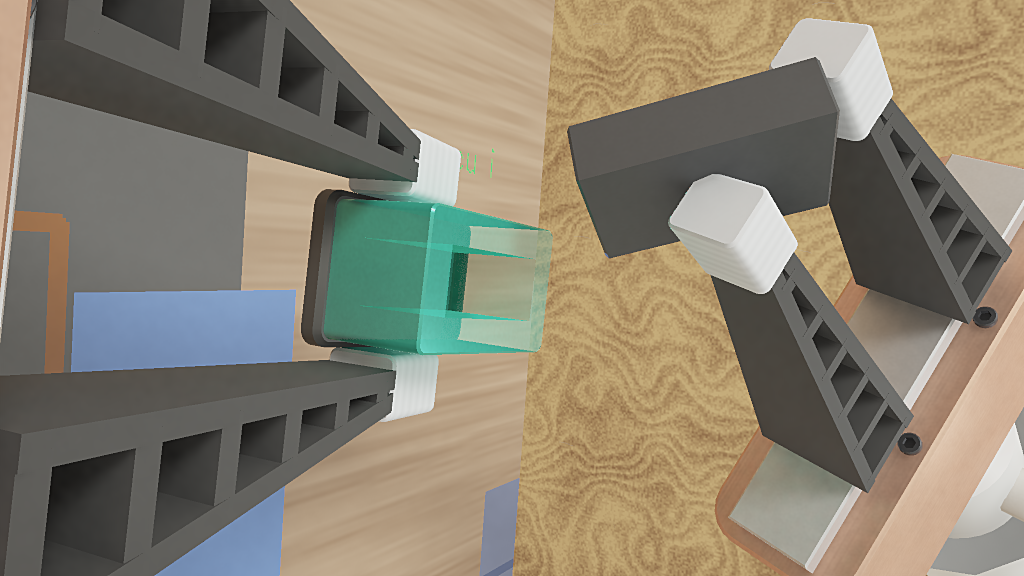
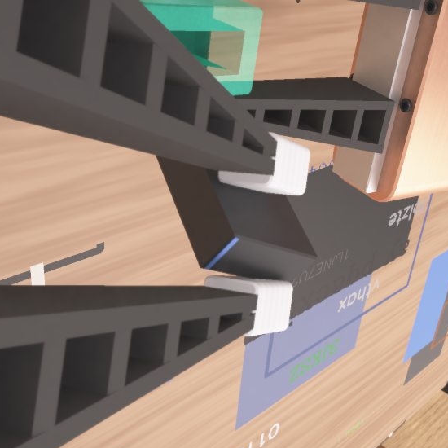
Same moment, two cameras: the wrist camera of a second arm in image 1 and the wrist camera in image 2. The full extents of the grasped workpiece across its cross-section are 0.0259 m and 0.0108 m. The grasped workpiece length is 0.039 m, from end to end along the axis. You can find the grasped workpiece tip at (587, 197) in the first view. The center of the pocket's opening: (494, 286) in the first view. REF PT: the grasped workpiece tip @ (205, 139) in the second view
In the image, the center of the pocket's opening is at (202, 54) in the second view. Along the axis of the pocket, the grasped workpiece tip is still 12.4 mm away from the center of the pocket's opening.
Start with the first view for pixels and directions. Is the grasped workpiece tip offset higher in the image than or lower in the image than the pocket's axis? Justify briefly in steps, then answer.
Tip at (587, 197), pocket at (494, 286)
Gap along the axis ≈ 12.4 mm
Pushed straight in, it lands at (525, 195)
Its miss has a component of 92.8 px toward the top of the picture
Scale that way ≈ 5.69 px/mm
Offset = 92.8 / 5.69 = 16.3 mm
So: higher
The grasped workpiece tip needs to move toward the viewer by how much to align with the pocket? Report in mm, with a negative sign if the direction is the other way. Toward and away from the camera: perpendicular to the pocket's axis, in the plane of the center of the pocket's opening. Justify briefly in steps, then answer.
The first view: tip at (587, 197), pocket at (494, 286)
The second view: tip at (205, 139), pocket at (202, 54)
Let g be the gap along the axis, d the offset away from the first view's camera, and s the offset downward in the first view
s ≈ -16.3 mm
In the first view it looks 14.2 mm out along the axis: 0.84 g + 0.54 d + 0.04 s = 14.2
In the second view it looks 7.9 mm out along the axis: 0.69 g - 0.66 d - 0.3 s = 7.9
Solving: g = 12.3 mm, d = 8.3 mm
So: +8.3
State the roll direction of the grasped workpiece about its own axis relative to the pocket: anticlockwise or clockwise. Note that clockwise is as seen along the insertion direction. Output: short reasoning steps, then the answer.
Across its tip, its midline runs from (583, 174) to (591, 221)
Matched to the pocket, that would run from (581, 170) to (593, 224)
So it's rolled about 22° clockwise
So: clockwise
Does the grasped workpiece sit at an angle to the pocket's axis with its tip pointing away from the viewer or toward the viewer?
toward
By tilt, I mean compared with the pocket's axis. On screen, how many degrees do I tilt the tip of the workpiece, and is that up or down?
18°, up
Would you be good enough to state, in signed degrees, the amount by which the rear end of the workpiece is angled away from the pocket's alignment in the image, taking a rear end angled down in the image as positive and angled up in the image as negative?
-18°
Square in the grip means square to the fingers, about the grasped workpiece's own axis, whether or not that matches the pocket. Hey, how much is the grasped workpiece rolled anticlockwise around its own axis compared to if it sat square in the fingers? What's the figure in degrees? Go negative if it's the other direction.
-9
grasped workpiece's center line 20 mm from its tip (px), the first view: (704, 166)
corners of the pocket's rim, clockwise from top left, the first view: (452, 244), (536, 259), (529, 321), (444, 317)
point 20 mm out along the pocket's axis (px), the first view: (599, 297)
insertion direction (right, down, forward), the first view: [-0.85, -0.09, 0.52]
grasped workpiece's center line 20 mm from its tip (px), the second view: (233, 198)
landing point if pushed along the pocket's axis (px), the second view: (173, 121)
